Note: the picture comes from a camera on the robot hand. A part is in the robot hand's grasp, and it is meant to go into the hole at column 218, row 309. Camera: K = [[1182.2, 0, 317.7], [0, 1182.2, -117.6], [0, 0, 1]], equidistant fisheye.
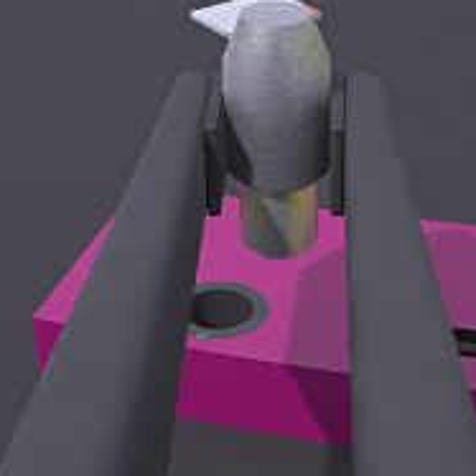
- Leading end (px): (279, 245)
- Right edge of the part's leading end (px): (306, 244)
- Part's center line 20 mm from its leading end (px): (277, 127)
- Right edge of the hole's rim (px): (254, 308)
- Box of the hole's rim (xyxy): [182, 289, 253, 329]
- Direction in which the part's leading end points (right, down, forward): [0.00, 0.97, 0.25]
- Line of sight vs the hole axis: 54.7°
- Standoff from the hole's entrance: 21.6 mm
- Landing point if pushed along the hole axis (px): (281, 359)
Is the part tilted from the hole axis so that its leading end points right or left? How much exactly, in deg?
0.0°
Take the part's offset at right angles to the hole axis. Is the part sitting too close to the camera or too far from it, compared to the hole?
Too close
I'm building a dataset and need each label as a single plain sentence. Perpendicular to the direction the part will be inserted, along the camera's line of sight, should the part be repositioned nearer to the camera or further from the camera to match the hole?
It should be repositioned further from the camera.
